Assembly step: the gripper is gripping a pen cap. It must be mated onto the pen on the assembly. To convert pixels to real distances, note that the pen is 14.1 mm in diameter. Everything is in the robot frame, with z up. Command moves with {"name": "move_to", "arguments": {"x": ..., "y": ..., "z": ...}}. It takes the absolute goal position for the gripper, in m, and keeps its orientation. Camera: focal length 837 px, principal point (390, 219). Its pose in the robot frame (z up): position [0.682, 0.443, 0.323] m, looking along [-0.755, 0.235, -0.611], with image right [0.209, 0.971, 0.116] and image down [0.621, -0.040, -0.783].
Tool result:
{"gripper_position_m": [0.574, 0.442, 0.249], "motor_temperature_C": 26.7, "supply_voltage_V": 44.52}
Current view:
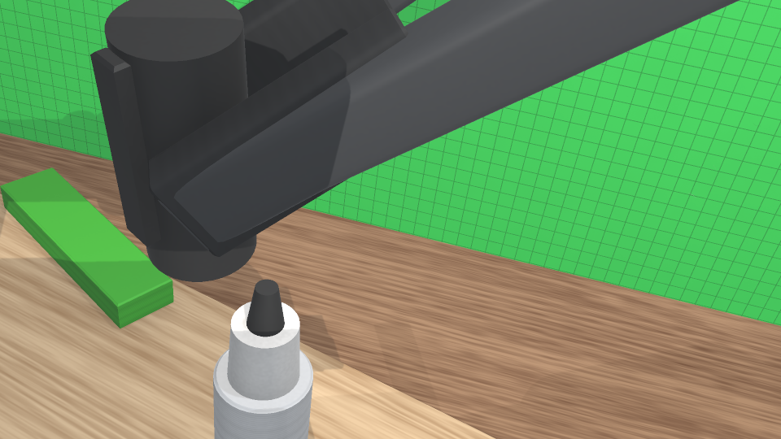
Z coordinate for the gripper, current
0.249 m
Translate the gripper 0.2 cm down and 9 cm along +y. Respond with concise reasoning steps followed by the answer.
Now at [0.574, 0.442, 0.249]
Move by [0.000, 0.090, -0.002]
x: 0.574 + 0.000 = 0.574
y: 0.442 + 0.090 = 0.532
z: 0.249 - 0.002 = 0.247
Answer: {"name": "move_to", "arguments": {"x": 0.574, "y": 0.532, "z": 0.247}}
